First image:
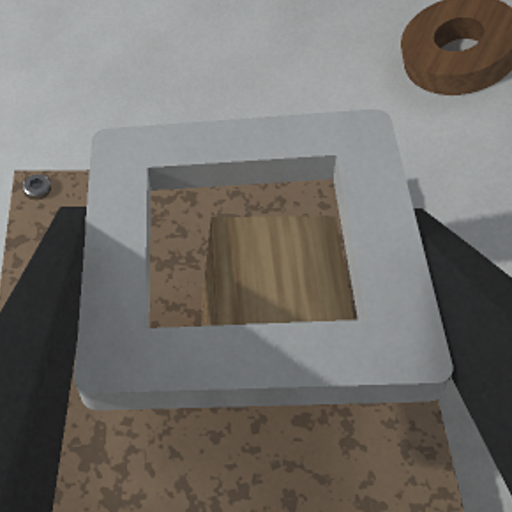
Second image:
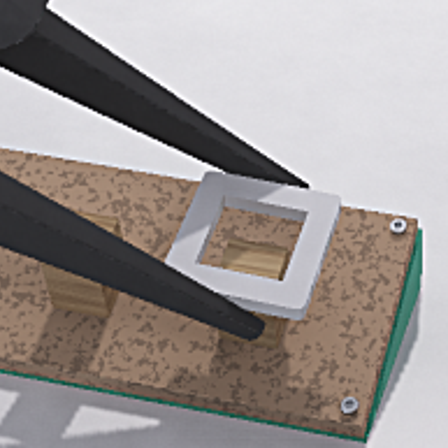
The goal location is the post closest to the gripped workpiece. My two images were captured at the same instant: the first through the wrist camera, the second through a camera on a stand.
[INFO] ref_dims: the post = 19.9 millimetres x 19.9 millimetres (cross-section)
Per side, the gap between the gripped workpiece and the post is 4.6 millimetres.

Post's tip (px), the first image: [279, 268]
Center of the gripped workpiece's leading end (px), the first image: [246, 258]
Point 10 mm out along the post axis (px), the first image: [288, 231]
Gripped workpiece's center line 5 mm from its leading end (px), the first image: [246, 238]
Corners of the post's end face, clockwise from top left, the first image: [211, 216], [335, 216], [355, 326], [217, 326]
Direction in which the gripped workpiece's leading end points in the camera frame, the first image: [0.13, 0.60, 0.79]
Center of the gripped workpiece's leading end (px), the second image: [253, 248]
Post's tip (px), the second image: [249, 268]
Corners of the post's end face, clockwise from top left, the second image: [229, 237], [287, 247], [270, 300], [210, 289]
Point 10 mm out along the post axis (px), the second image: [247, 250]
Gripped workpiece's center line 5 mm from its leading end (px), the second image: [252, 238]
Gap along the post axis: 3 mm
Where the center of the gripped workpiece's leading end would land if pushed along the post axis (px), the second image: [253, 254]
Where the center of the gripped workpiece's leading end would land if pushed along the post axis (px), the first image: [244, 270]
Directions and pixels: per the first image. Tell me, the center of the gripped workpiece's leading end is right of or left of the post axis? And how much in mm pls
Left, 5 mm
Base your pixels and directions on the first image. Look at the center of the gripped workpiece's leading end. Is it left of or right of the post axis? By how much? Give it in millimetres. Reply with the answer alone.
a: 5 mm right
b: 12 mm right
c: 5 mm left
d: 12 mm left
c
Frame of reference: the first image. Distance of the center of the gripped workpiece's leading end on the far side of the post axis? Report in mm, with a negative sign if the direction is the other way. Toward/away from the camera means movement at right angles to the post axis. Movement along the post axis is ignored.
-2
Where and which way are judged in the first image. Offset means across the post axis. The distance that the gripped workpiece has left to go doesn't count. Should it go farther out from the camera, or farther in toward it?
Farther out from the camera, 2 mm.
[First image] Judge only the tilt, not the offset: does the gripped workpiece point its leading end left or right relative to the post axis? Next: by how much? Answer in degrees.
Right, 6°
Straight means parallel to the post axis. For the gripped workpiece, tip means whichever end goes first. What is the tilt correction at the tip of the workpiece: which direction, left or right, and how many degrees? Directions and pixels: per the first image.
Left, 6°
